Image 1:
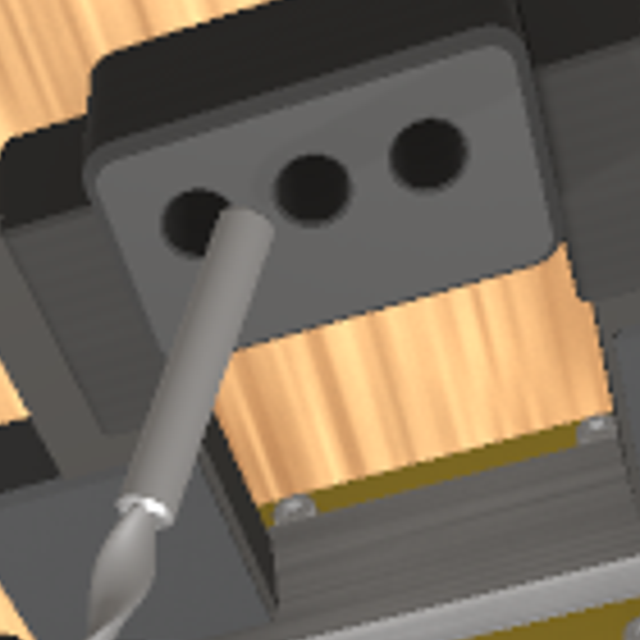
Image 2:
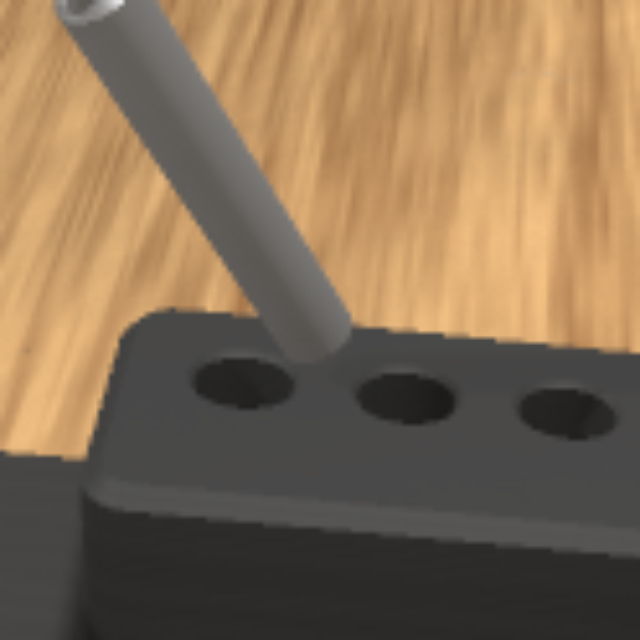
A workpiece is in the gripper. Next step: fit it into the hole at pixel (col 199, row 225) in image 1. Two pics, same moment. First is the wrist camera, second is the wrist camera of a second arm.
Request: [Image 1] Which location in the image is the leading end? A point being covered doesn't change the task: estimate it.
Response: (247, 220)

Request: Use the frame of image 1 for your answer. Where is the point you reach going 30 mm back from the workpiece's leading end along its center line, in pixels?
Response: (125, 568)

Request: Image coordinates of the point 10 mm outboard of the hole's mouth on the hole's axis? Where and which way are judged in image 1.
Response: (200, 295)

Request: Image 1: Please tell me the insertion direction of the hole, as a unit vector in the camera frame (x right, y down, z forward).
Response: [-0.02, -0.73, 0.68]

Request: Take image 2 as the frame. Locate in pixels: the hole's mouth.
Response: (244, 378)

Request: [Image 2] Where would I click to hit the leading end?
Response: (319, 338)

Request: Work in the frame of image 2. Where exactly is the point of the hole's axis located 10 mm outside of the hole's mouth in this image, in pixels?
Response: (248, 216)

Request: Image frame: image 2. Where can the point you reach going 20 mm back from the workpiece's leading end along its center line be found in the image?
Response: (150, 74)

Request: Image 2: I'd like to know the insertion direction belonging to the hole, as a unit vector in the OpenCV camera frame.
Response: [-0.12, 0.77, 0.63]

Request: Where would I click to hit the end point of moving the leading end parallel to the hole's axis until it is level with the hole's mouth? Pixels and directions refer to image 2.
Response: (317, 379)

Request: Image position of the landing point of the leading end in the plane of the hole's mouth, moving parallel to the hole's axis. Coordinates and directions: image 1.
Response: (247, 202)

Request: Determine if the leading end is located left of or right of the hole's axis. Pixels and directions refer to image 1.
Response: right

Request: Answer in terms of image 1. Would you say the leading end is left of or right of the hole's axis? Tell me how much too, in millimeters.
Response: right, 3.7 mm

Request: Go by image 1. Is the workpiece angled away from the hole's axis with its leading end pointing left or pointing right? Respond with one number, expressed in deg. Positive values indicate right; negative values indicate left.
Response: 19

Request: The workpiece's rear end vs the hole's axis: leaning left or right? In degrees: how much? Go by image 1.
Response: left, 19°

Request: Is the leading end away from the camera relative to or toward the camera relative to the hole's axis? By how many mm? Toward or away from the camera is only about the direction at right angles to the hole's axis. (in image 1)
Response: toward, 1.8 mm

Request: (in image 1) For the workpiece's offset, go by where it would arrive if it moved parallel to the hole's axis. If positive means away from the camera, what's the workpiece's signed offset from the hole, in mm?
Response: -1.8 mm

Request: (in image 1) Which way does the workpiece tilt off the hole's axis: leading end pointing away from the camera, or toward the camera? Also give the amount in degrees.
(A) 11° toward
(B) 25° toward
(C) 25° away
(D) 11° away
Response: B

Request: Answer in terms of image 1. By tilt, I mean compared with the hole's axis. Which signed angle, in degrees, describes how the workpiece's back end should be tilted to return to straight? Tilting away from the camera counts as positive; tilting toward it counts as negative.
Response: -25°
